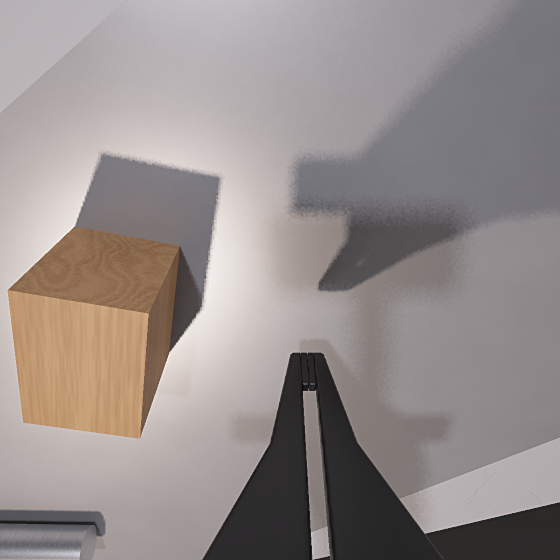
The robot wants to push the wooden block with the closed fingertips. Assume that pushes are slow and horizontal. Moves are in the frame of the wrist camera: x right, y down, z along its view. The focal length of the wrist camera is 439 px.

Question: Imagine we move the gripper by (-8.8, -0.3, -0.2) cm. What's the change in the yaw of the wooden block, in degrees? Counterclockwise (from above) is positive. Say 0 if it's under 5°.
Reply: -49

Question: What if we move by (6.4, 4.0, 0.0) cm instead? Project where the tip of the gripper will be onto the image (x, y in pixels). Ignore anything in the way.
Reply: (474, 458)

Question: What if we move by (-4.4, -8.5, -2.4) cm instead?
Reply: (176, 111)

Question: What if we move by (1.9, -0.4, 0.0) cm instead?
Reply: (355, 345)

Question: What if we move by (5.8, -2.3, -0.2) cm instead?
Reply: (460, 295)

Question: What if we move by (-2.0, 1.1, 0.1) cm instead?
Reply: (255, 383)
